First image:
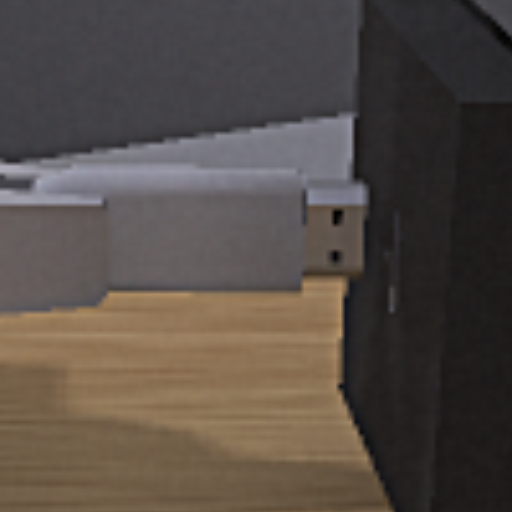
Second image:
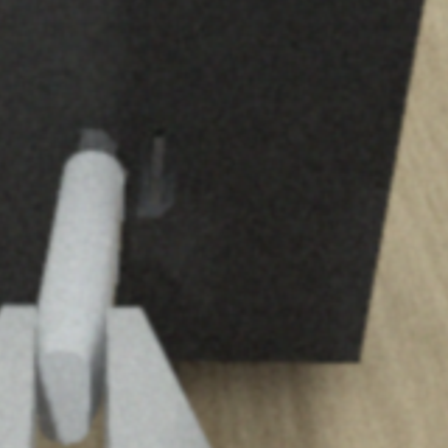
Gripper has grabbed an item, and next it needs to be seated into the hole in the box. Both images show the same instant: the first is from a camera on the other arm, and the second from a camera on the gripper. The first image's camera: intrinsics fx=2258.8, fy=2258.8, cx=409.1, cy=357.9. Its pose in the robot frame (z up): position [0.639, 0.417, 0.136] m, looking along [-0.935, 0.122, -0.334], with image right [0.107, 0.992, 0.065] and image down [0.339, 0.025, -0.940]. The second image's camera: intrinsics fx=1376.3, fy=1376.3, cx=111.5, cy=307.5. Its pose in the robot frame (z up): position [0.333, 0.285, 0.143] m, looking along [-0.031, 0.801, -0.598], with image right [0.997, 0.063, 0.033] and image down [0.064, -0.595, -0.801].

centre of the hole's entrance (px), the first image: (395, 263)
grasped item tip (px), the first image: (364, 233)
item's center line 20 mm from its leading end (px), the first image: (227, 231)
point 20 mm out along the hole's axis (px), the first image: (256, 262)
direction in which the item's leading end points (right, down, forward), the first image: [0.99, 0.01, 0.10]
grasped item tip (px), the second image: (98, 172)
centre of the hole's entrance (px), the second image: (157, 174)
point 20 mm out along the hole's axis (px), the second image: (163, 253)
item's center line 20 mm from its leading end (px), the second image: (85, 255)
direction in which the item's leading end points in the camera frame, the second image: [0.08, -0.61, 0.79]
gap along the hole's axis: 3.2 mm
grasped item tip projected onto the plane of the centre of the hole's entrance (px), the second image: (98, 160)
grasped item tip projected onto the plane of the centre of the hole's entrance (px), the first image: (386, 233)
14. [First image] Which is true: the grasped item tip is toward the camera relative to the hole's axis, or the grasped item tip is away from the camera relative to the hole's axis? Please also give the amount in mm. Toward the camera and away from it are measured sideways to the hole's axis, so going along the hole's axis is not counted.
away, 7.5 mm
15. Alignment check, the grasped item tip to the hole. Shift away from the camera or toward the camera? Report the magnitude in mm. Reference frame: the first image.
toward, 7.5 mm
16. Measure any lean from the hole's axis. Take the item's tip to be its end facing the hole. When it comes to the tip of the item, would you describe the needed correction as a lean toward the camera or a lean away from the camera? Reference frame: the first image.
Away
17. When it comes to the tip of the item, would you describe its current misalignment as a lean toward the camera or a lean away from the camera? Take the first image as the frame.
Toward
